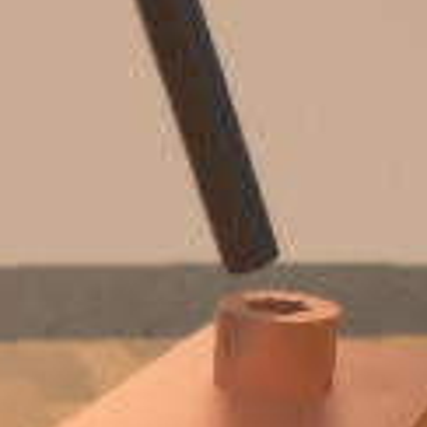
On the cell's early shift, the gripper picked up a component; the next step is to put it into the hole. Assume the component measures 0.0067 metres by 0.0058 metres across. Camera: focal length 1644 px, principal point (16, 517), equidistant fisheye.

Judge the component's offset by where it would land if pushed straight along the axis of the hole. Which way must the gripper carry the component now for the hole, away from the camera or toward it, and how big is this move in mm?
Toward the camera, 9.9 mm.

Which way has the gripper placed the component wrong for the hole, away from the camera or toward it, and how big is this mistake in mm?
Away from the camera, 9.9 mm.

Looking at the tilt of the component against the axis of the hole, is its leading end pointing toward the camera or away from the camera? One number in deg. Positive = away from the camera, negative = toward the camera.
+10

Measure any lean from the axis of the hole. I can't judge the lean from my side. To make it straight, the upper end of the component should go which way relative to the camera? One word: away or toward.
away

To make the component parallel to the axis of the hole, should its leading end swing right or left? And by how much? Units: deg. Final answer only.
19° left

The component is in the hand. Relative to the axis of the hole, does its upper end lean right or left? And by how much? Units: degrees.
19° left
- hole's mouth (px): (277, 306)
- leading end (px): (252, 262)
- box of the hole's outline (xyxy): [244, 298, 311, 314]
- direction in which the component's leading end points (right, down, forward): [0.33, 0.83, 0.45]
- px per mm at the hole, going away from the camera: 2.3
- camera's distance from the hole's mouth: 16.4 cm
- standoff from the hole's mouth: 2.1 mm
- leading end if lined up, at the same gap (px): (278, 285)
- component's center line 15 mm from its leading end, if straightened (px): (258, 121)
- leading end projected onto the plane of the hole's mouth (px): (251, 282)
